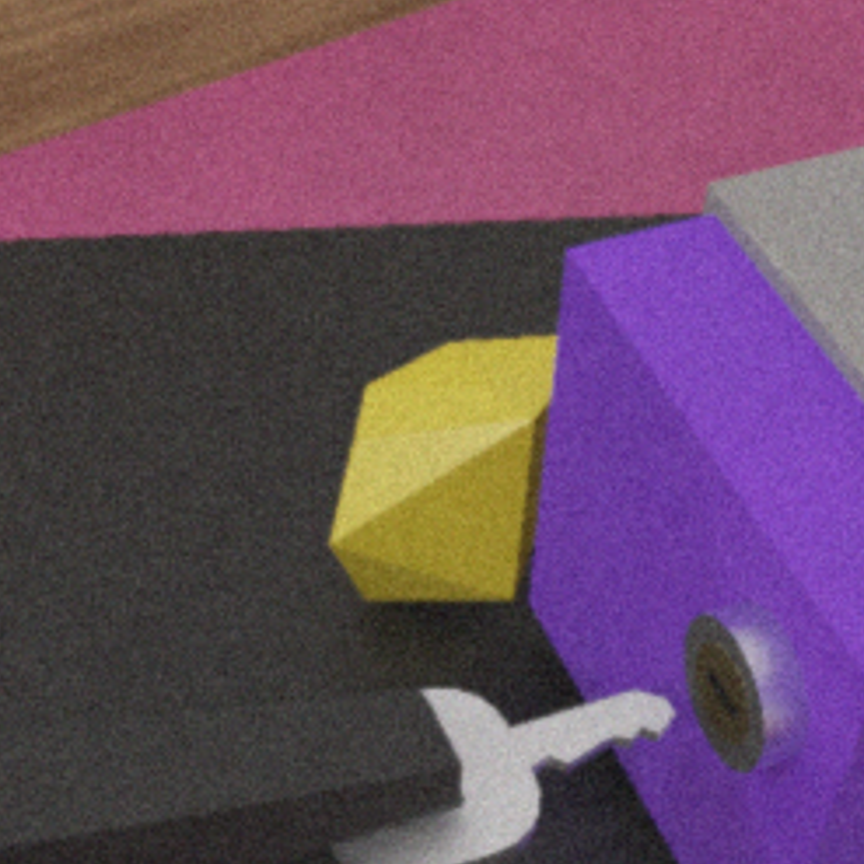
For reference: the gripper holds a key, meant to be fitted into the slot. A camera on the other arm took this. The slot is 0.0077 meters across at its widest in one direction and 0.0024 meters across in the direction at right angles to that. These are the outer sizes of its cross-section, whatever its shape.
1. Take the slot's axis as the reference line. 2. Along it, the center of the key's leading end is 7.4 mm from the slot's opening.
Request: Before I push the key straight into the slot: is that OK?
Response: Yes. It's lined up and straight, so guide it straight in.
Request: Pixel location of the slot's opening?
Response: [722, 693]
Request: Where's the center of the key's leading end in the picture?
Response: [668, 710]
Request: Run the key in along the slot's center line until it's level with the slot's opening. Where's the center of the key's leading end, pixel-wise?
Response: [722, 693]
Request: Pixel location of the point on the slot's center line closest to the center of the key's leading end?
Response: [668, 710]
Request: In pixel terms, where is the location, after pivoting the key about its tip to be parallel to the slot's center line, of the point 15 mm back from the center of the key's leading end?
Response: [556, 744]
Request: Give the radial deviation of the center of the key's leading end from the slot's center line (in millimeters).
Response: 0.0
